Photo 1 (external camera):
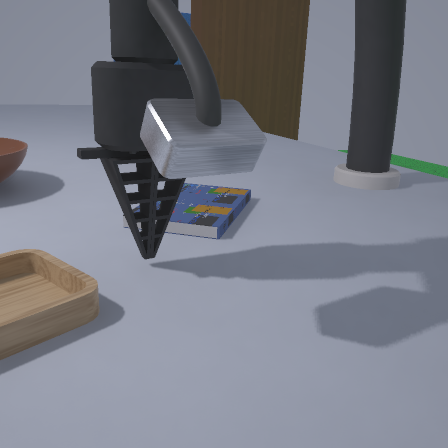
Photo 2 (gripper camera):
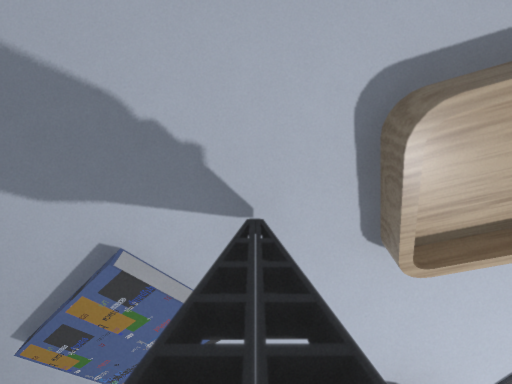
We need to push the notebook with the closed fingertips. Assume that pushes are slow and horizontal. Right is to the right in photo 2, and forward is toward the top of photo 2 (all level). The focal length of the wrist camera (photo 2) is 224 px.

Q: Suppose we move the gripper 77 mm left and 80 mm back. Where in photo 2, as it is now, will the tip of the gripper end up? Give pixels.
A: [142, 315]

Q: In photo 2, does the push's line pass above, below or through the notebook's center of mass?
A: Through it

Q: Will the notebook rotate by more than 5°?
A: No
